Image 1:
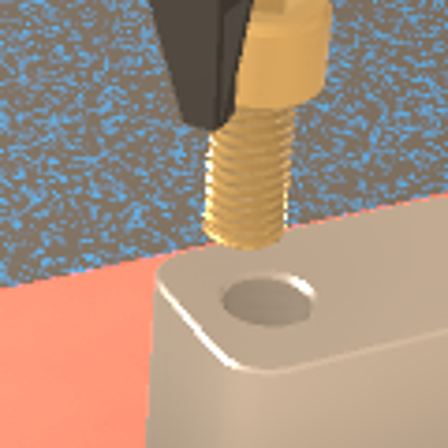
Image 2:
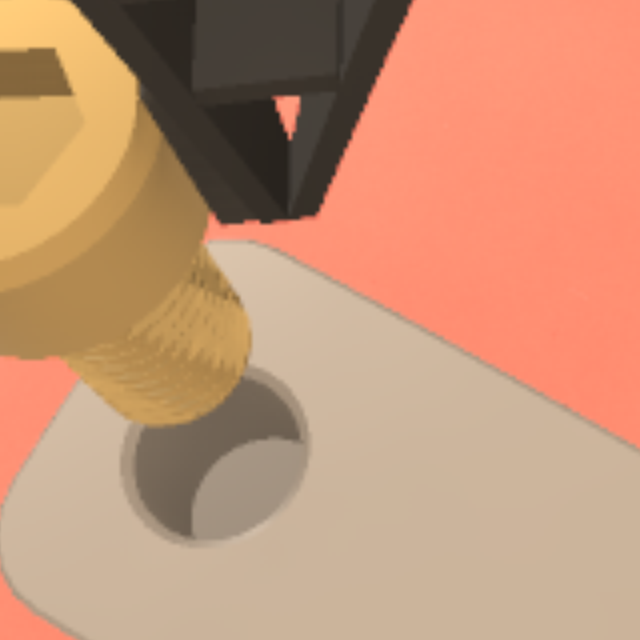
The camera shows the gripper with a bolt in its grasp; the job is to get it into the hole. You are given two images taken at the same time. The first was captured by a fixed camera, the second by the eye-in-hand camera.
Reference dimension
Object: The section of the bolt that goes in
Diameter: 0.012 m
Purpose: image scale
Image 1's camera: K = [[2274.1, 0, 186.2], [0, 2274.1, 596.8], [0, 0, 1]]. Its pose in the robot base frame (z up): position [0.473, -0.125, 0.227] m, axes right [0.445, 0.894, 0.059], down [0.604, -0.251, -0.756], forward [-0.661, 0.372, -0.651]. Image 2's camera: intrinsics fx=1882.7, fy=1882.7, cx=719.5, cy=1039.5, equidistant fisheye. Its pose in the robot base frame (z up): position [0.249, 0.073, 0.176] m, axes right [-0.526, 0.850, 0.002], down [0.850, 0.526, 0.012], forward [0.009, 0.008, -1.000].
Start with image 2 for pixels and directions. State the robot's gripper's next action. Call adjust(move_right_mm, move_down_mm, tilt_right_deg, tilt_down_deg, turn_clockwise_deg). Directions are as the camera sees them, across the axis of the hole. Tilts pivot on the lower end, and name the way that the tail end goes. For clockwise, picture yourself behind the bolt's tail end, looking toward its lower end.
adjust(0.6, 4.7, 0, 0, 0)
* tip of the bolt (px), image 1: [243, 229]
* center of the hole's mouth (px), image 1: [267, 298]
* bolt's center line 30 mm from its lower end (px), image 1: [260, 37]
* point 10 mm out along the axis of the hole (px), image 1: [273, 238]
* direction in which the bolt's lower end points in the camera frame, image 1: [-0.06, 0.76, 0.65]
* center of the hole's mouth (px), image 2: [213, 453]
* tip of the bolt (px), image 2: [173, 350]
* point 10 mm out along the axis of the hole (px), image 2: [177, 412]
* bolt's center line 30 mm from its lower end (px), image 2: [28, 172]
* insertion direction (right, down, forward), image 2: [0.00, -0.01, 1.00]
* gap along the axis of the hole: 10 mm
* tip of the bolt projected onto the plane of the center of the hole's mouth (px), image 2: [209, 395]
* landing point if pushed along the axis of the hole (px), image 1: [238, 289]
